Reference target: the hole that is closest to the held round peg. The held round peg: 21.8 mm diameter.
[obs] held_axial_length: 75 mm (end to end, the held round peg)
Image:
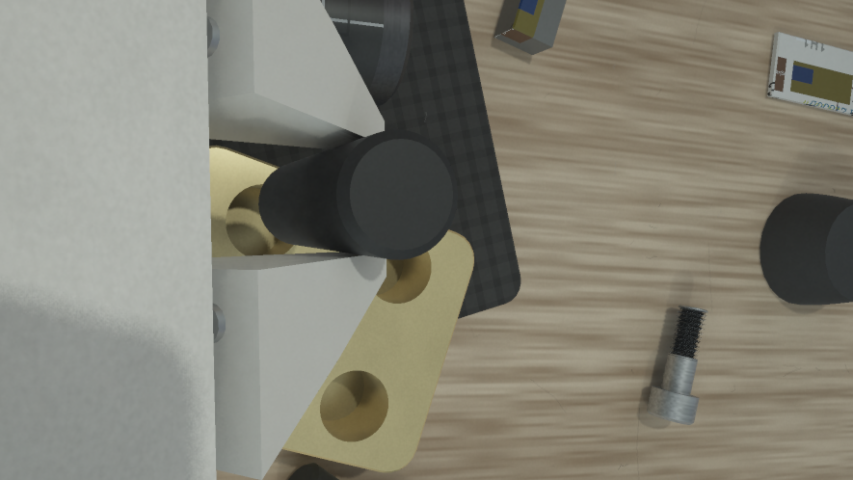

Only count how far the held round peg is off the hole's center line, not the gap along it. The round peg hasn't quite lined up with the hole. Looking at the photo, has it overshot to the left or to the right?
It has overshot to the right.
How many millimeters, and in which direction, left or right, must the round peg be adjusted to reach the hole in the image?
3.8 mm, left
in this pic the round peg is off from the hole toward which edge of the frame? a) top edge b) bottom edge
a
